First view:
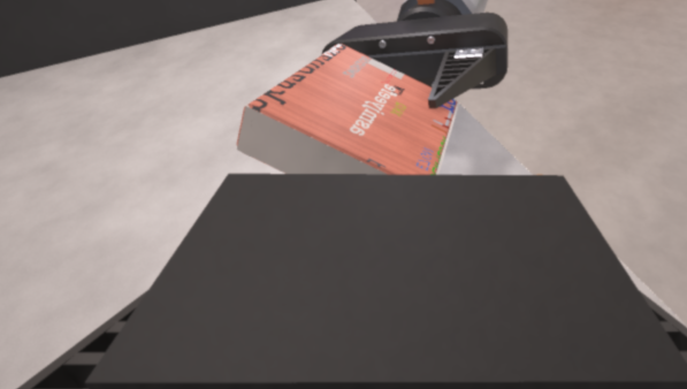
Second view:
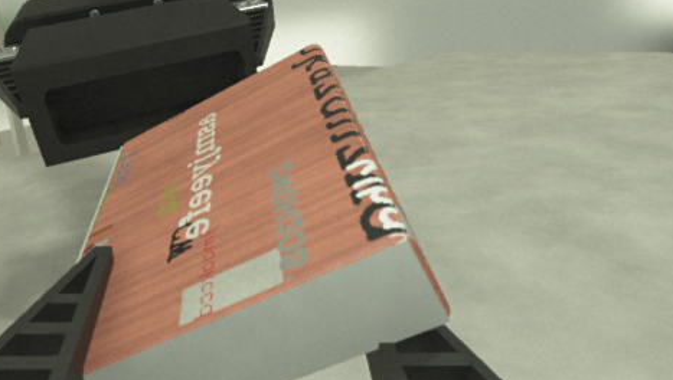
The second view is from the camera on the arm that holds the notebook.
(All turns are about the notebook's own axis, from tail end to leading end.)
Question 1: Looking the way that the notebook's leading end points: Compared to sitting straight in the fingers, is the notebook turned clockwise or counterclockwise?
counterclockwise
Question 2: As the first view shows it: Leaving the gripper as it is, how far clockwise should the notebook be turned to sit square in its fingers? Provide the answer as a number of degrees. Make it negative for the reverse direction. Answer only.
-30
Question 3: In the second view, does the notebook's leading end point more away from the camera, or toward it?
away
